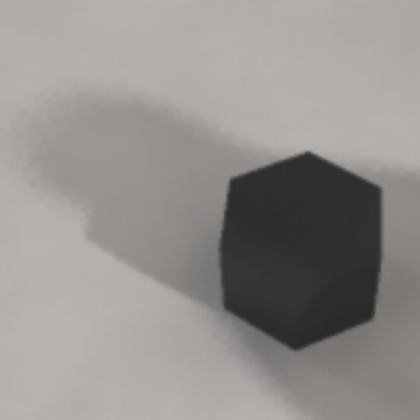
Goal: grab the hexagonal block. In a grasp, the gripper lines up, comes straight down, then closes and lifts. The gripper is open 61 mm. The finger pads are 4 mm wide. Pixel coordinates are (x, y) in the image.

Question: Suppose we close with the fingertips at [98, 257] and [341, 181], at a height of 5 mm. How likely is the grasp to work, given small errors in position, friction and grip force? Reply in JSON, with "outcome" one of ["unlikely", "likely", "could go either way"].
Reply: {"outcome": "could go either way"}
